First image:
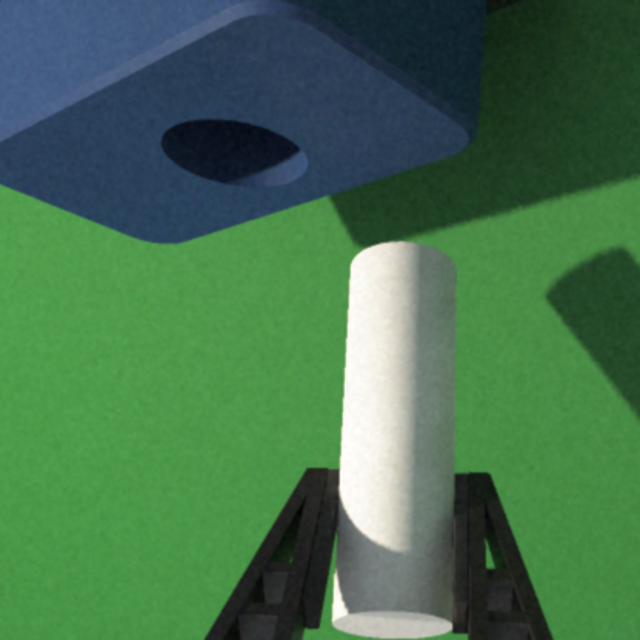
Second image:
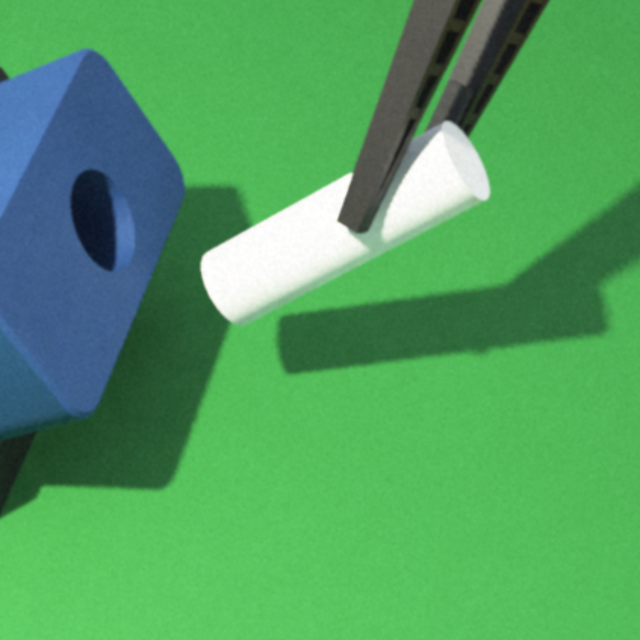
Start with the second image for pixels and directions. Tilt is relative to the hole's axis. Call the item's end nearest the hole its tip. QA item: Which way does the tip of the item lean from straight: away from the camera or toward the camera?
The tip leans 5° toward the camera.
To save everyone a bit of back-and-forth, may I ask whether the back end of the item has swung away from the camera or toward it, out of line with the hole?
Away
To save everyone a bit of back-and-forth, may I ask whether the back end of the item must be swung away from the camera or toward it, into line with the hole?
Toward
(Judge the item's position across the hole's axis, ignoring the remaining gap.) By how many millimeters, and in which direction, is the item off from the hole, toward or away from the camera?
24.7 mm away from the camera
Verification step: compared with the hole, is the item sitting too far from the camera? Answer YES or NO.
YES
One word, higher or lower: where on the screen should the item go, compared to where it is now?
higher
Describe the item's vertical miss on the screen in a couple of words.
Too far down
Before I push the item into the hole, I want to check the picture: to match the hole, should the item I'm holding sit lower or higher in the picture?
higher
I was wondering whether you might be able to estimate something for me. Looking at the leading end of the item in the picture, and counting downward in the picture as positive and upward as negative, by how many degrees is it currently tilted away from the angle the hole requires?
+10°
